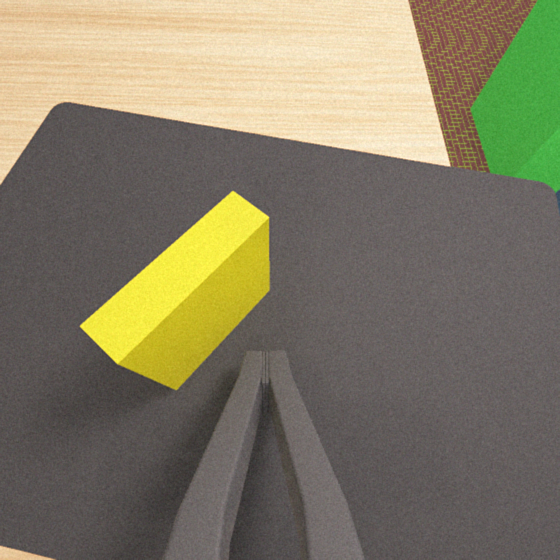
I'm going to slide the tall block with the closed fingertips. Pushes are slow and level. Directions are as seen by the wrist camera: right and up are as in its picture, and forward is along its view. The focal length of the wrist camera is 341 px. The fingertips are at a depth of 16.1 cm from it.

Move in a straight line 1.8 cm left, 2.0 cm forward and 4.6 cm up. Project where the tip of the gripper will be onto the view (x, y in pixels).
(233, 270)

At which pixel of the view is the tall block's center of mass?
(201, 303)

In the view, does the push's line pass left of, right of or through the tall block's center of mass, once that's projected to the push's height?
Right of it

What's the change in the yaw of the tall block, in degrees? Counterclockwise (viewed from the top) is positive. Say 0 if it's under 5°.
26

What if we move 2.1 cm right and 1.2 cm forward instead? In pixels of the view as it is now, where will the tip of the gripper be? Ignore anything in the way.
(308, 360)
